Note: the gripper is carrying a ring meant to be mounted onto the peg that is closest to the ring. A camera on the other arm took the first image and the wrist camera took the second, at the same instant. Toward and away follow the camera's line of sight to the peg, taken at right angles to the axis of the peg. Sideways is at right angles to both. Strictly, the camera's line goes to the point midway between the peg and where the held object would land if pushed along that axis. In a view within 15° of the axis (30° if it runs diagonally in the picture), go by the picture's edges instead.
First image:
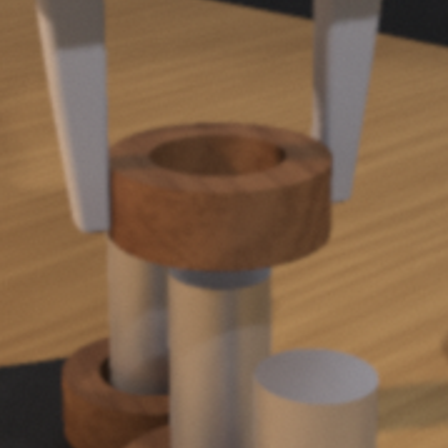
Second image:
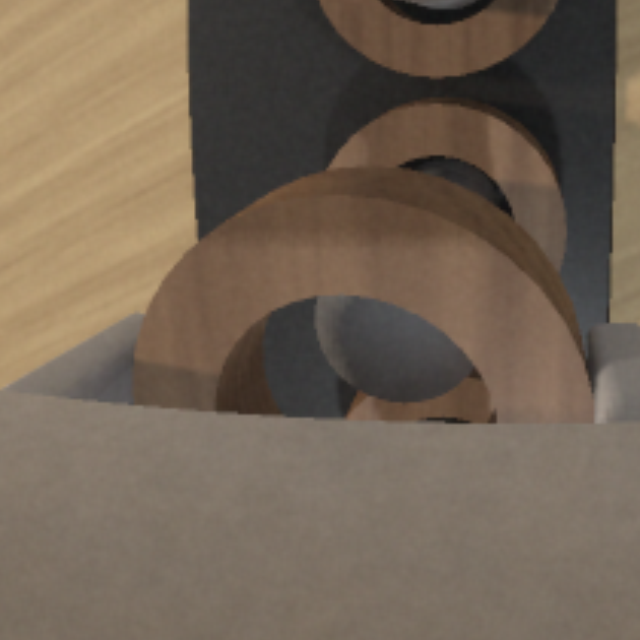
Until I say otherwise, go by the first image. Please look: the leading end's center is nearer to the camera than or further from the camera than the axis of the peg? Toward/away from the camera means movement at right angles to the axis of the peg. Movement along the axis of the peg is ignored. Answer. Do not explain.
nearer
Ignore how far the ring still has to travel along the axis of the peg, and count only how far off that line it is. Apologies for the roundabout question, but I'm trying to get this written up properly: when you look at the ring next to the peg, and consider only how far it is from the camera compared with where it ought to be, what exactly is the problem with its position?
It's too close to the camera
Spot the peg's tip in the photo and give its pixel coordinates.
(219, 269)
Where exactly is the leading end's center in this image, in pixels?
(217, 229)
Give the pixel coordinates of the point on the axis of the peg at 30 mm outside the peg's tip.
(219, 142)
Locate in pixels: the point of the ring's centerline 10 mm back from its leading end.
(217, 186)
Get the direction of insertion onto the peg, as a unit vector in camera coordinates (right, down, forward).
[0.04, 0.96, 0.29]
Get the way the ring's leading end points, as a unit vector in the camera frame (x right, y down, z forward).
[0.04, 0.96, 0.29]
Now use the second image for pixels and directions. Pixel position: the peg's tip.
(399, 324)
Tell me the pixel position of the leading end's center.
(379, 366)
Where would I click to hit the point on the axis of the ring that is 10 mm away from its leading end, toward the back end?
(365, 402)
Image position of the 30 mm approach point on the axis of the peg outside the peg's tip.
(355, 430)
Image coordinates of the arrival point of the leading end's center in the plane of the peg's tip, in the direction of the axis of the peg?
(392, 335)
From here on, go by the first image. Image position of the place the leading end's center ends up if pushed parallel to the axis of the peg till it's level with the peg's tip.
(218, 272)
